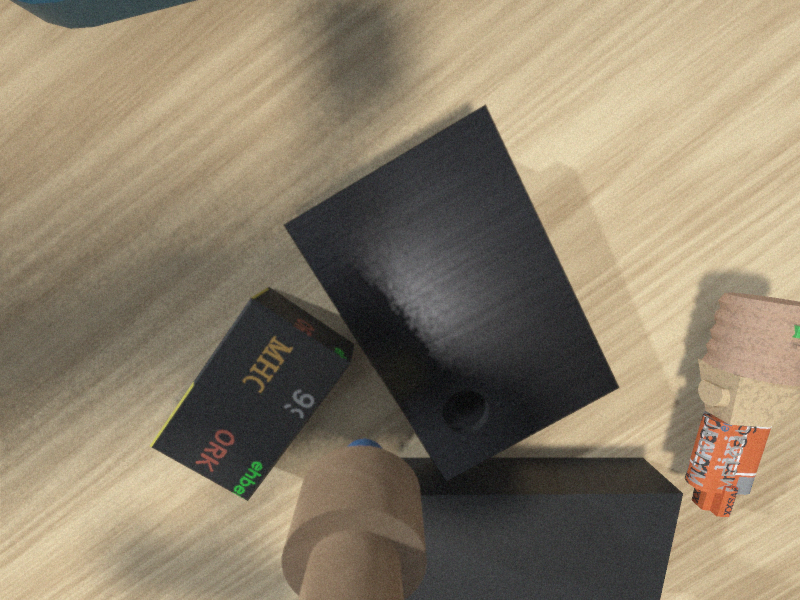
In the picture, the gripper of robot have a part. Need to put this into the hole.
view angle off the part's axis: 40°
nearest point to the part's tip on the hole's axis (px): [466, 413]
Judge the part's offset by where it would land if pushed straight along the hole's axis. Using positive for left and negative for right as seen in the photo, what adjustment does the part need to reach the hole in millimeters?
-33.6 mm
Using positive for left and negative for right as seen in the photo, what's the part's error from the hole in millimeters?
+33.6 mm
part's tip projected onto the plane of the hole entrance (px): [364, 453]
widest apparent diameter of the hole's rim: 47 px
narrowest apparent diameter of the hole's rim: 42 px
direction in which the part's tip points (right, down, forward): [-0.03, -0.31, 0.95]
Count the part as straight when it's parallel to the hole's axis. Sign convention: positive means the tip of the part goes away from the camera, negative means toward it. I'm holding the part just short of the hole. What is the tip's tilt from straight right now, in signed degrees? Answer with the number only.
-6
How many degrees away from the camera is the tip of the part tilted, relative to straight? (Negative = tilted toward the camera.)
-6°
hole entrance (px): [465, 412]
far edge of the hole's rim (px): [468, 433]
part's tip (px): [364, 455]
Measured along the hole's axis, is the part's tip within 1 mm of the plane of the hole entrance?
yes
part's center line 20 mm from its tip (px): [359, 507]
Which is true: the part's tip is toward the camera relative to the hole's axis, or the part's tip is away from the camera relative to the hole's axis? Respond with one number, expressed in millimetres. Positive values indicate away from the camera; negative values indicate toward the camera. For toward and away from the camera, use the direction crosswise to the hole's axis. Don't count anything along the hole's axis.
7.7
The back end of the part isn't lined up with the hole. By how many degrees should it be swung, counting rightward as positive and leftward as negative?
+3°
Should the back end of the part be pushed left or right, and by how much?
Right, 3°
